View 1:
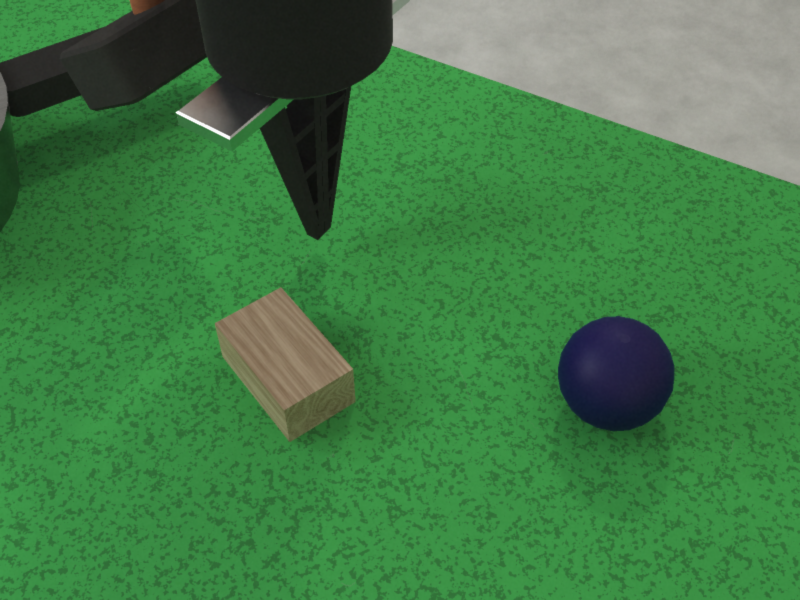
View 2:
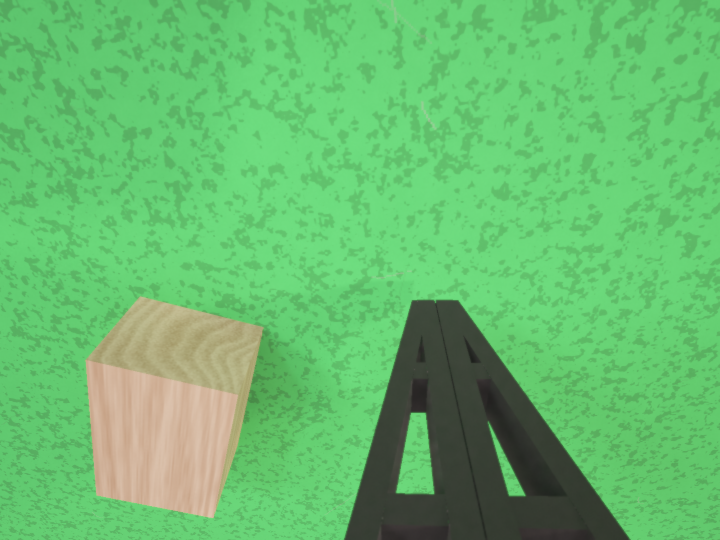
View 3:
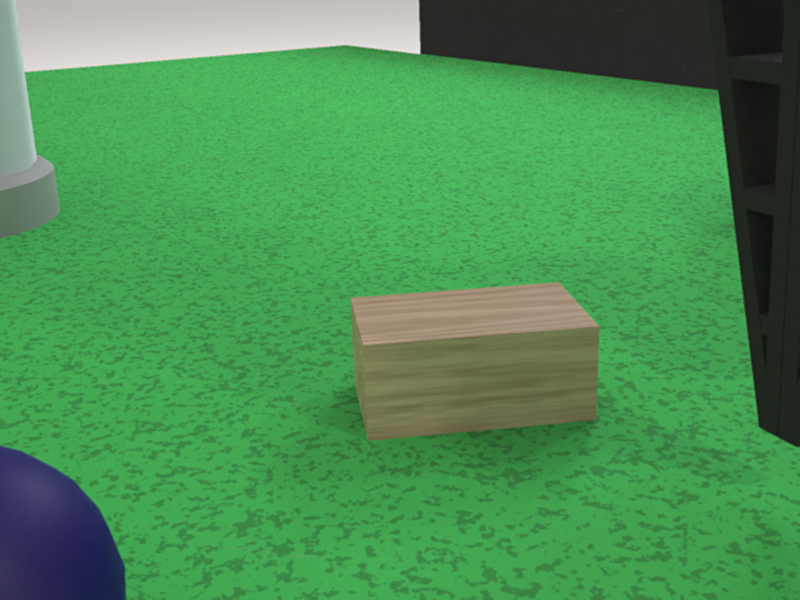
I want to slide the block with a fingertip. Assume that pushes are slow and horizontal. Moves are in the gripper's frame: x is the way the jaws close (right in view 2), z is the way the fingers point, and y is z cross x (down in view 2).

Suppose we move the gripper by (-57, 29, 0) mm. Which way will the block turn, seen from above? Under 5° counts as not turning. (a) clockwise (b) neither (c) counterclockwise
c

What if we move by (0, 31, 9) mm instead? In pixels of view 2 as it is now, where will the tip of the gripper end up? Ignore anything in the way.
(423, 389)

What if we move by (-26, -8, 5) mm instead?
(303, 263)

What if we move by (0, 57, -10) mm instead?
(425, 522)
